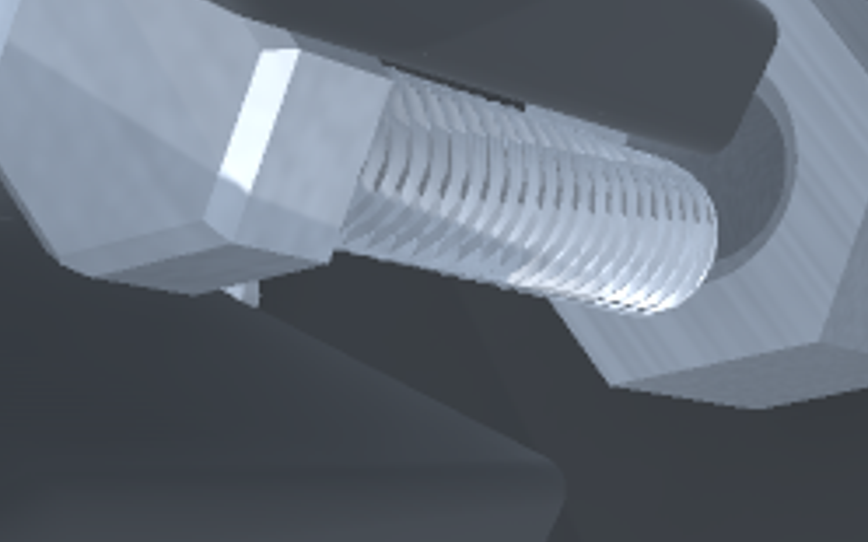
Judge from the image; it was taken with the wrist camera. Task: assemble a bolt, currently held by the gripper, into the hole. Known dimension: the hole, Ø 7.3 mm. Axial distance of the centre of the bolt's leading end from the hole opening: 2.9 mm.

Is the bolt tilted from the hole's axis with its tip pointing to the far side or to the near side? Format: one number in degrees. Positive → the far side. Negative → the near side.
0
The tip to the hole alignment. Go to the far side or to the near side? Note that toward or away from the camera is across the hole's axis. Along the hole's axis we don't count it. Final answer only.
far side
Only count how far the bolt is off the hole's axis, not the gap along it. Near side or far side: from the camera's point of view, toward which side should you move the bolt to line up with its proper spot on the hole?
Far side
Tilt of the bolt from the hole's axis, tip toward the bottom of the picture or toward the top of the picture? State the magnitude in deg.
0°
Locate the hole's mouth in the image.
[688, 165]
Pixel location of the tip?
[651, 239]
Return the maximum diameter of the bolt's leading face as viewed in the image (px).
155 px
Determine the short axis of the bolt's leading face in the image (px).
134 px
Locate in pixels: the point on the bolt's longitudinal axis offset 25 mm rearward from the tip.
[150, 99]
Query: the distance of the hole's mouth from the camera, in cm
9.4 cm
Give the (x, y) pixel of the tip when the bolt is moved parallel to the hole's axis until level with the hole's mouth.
[692, 250]
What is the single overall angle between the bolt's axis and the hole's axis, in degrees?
0°
